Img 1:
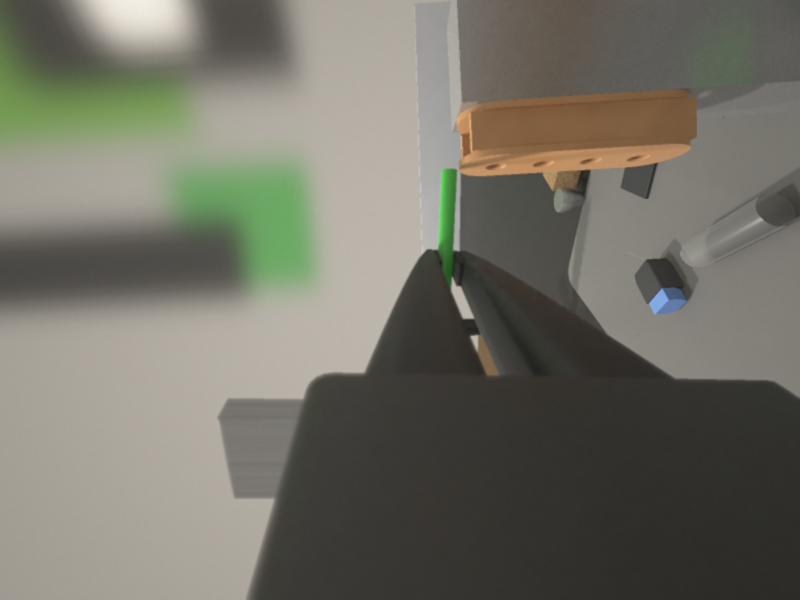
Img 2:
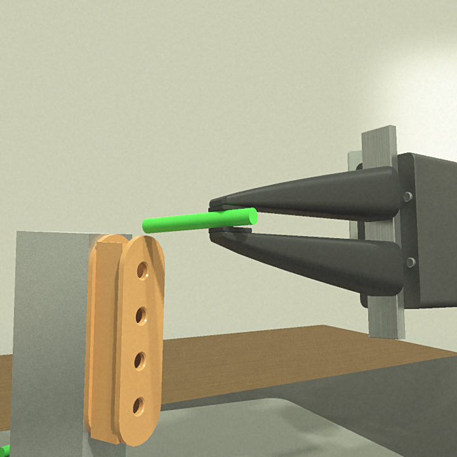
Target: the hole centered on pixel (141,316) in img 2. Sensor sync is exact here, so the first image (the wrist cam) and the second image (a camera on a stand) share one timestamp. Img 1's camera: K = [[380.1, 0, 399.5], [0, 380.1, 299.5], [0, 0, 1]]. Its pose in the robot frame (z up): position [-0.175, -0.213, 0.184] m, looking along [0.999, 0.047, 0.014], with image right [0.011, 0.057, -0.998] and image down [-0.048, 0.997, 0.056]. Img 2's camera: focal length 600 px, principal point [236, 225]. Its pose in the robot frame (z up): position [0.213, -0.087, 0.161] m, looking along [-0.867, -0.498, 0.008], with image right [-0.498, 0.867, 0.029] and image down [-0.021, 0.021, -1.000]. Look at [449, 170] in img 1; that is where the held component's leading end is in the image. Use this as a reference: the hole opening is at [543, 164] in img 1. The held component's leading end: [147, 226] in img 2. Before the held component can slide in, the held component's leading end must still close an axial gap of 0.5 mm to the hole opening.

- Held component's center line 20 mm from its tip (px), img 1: [447, 216]
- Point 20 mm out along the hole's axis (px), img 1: [544, 209]
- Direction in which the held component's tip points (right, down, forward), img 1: [0.03, -0.99, -0.10]
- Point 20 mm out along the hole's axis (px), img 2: [177, 320]
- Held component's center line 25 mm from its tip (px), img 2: [190, 222]
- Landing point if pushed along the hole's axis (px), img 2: [146, 226]
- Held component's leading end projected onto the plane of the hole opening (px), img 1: [449, 168]

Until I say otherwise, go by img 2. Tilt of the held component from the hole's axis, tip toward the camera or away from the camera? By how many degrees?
Away, 3.7°

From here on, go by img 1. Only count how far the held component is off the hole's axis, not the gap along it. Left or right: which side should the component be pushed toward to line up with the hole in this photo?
right

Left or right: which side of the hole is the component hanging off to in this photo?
left
